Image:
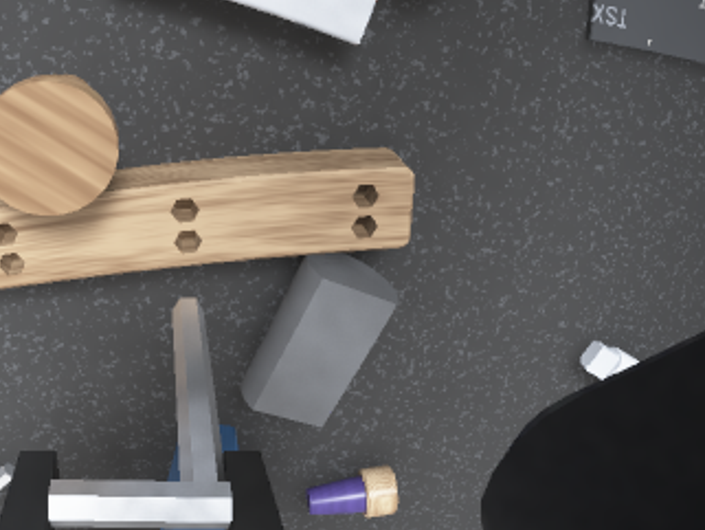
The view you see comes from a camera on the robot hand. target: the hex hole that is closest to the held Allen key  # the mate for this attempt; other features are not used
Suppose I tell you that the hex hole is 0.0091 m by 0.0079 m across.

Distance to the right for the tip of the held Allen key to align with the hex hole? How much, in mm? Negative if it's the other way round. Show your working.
Tip at [187, 309], hex hole at [188, 241]
Gap along the axis ≈ 36.8 mm
Pushed straight in, it lands at [181, 248]
Its miss has a component of 7.8 px to the left
Scale that way ≈ 3.16 px/mm
Offset = 7.8 / 3.16 = 2.5 mm
Final answer: 2.5

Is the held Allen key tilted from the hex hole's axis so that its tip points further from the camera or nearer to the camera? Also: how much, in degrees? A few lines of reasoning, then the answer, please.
If it were straight, the held Allen key would be seen about 32° from end-on
It's seen about 26° from end-on
Its rear end leans 32 - 26 = 6° nearer to the camera, so its tip points further from the camera
Final answer: 6° further
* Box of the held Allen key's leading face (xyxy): [175, 299, 200, 320]
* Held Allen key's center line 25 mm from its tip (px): [192, 355]
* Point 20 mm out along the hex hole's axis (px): [192, 272]
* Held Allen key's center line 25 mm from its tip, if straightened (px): [193, 364]
